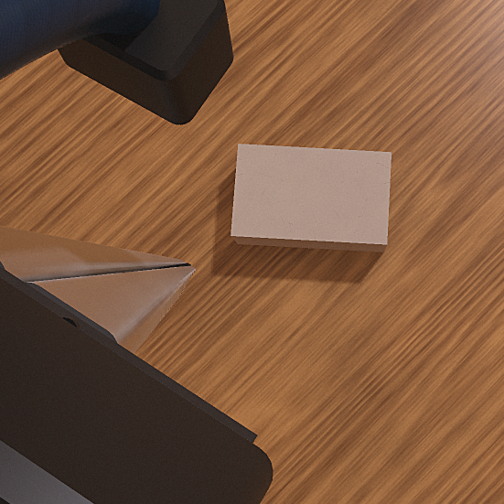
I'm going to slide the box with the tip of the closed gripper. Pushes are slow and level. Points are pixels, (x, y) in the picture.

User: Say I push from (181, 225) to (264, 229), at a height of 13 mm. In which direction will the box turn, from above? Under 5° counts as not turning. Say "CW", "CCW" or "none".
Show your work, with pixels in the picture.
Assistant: In the picture, it goes mostly right.
The center of mass is at (312, 199).
The push's line passes below the center of mass.
Pushing right, below the center of mass, turns it counterclockwise.
Answer: CCW
